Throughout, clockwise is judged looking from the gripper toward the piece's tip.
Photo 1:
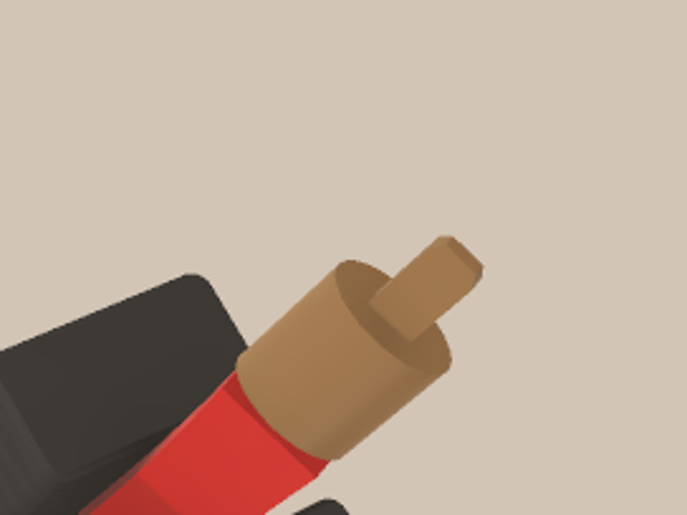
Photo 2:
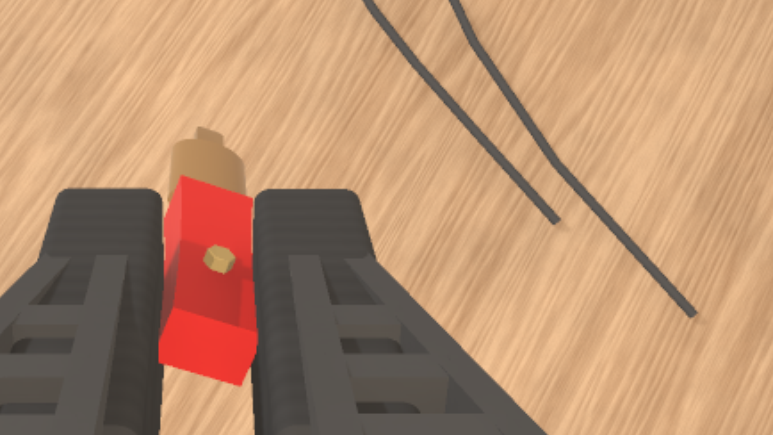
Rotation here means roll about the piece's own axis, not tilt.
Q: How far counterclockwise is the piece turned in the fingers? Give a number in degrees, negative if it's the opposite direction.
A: -20
